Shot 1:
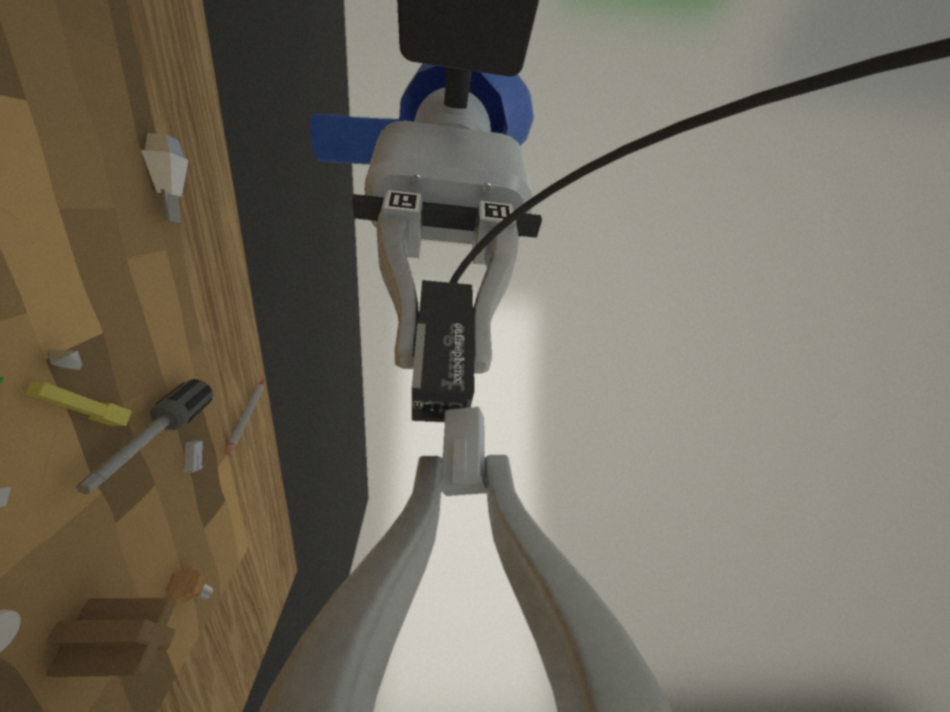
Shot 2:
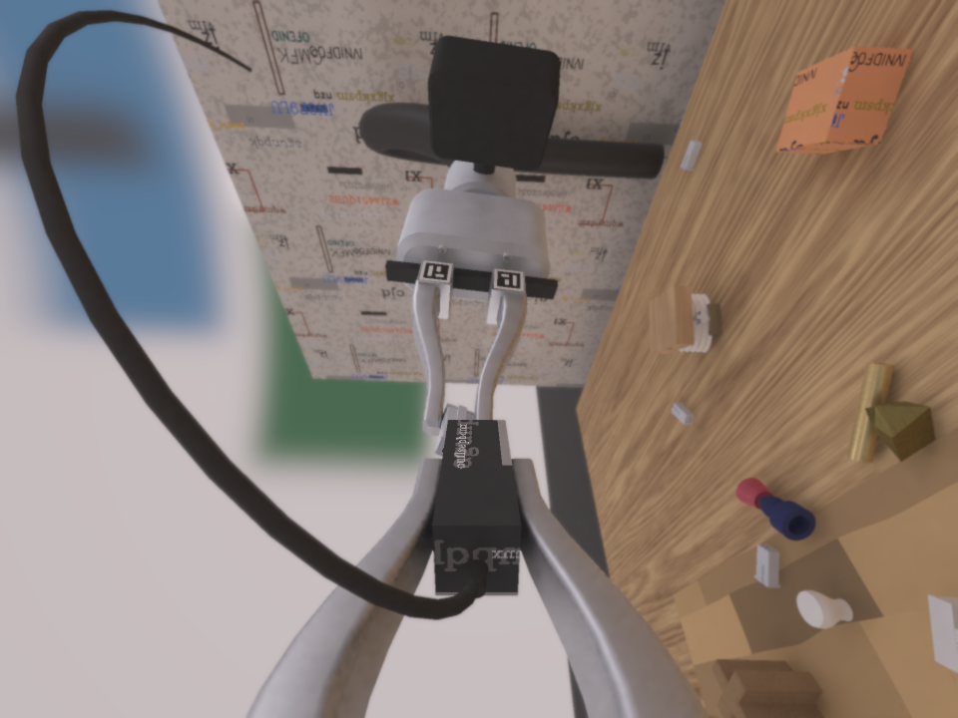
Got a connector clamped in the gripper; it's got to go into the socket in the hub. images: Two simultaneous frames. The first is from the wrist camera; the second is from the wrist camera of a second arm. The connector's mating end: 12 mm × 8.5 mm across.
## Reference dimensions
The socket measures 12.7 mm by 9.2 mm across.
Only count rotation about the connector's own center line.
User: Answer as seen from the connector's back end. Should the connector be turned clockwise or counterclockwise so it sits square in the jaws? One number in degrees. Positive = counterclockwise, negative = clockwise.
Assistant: -15
